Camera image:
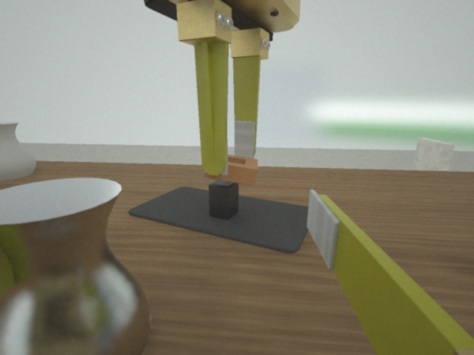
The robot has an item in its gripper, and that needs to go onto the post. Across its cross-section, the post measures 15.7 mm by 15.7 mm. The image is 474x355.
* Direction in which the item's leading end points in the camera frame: [-0.15, 0.95, 0.27]
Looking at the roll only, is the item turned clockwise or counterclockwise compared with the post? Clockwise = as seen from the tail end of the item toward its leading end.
Counterclockwise
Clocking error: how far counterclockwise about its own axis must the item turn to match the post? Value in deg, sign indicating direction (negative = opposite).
-21
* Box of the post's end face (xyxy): [210, 178, 236, 186]
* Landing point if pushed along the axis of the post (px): [231, 183]
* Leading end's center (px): [231, 175]
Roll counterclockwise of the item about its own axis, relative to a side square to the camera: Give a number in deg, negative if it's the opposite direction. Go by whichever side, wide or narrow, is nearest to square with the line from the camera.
-3
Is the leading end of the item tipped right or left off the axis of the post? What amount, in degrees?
Left, 8 degrees
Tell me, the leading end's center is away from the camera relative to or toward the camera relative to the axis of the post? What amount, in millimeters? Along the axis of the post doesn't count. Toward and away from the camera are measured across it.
Unclear from this view: probably between 6.0 mm toward and 5.0 mm away. A closer look or another angle would help.
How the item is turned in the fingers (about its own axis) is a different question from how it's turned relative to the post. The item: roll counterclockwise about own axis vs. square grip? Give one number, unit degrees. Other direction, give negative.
21
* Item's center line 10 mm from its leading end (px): [233, 160]
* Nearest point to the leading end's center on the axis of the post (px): [223, 173]
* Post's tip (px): [223, 182]
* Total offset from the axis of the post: 6.5 mm
